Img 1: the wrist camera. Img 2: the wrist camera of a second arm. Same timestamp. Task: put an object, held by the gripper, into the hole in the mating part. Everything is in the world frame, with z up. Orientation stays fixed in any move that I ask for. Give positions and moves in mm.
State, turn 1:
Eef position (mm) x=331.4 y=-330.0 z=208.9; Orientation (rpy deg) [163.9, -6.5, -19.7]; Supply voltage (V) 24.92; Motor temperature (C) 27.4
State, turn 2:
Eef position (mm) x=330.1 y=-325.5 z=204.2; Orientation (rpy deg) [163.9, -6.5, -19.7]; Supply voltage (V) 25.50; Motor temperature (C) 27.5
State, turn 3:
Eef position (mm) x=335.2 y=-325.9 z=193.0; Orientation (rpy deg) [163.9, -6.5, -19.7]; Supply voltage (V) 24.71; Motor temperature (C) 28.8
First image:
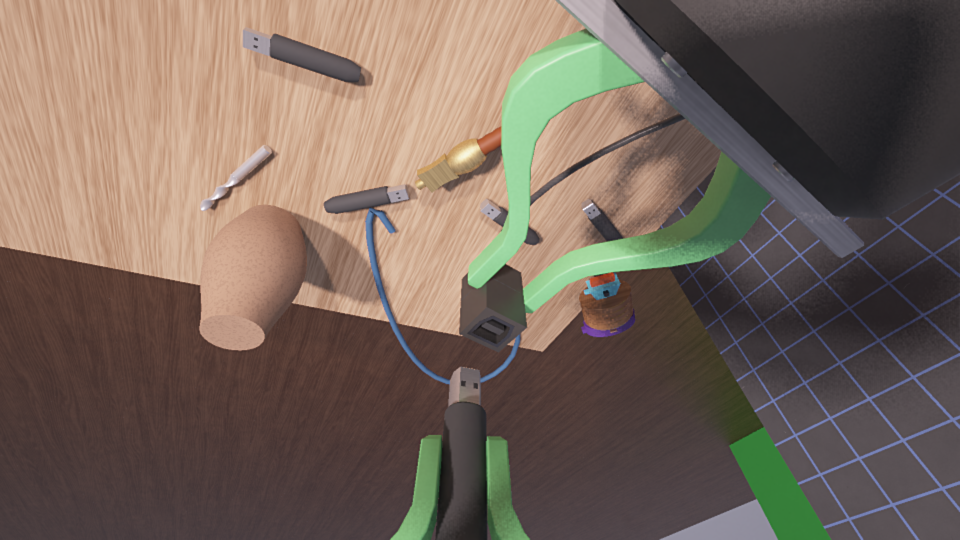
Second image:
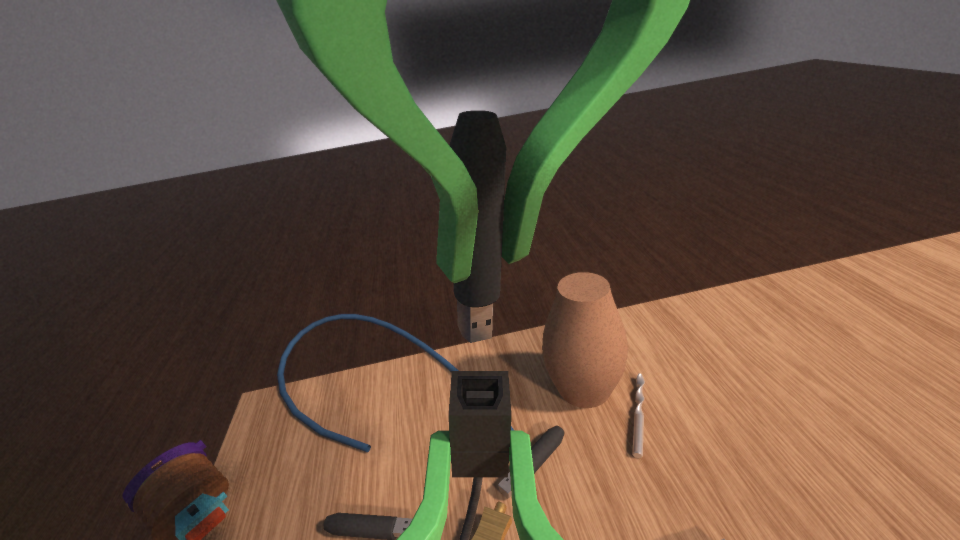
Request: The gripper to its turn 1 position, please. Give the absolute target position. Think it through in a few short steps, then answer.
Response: Now at x=335.2 y=-325.9 z=193.0
Move by x=-3.8 y=-4.1 z=15.9
x: 335.2 - 3.8 = 331.4
y: -325.9 - 4.1 = -330.0
z: 193.0 + 15.9 = 208.9
=> x=331.4 y=-330.0 z=208.9
